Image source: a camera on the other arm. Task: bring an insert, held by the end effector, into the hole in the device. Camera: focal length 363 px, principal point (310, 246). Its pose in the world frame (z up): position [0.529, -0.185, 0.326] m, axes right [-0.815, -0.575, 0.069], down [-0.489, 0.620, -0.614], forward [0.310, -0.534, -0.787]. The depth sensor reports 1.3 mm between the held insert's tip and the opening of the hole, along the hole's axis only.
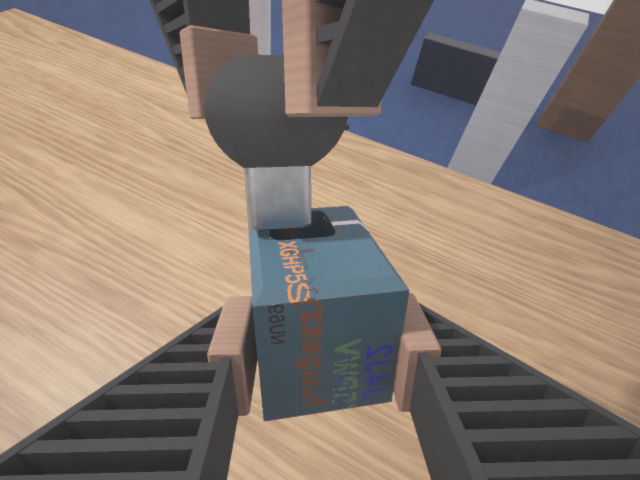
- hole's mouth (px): (299, 224)
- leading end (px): (278, 220)
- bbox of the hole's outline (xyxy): [266, 209, 337, 240]
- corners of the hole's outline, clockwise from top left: (266, 213), (323, 209), (337, 235), (271, 240)
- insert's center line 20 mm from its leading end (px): (274, 129)
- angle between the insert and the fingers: 0 degrees
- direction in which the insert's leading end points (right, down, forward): [0.01, 0.94, 0.33]
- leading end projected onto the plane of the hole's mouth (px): (278, 225)

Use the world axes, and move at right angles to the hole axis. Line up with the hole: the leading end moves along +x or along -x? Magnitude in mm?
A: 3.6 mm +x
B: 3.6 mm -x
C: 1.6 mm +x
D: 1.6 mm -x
B

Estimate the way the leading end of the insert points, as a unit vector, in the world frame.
[-0.37, 0.40, -0.84]

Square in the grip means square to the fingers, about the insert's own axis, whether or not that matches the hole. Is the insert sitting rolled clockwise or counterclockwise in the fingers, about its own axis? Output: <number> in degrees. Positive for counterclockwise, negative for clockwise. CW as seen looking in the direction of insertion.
-31

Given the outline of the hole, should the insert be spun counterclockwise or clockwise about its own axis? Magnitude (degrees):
1 degree counterclockwise

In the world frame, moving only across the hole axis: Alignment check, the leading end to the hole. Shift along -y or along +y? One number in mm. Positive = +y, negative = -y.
-3.4

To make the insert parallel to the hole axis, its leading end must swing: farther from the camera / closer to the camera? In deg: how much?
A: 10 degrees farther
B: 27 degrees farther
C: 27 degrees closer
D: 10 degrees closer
A

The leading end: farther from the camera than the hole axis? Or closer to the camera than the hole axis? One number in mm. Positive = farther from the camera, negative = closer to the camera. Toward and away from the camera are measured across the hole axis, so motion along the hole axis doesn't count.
-0.5

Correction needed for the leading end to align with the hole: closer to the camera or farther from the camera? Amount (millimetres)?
0.5 mm farther

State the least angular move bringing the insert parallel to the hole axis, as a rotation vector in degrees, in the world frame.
[-7, -6, 0]
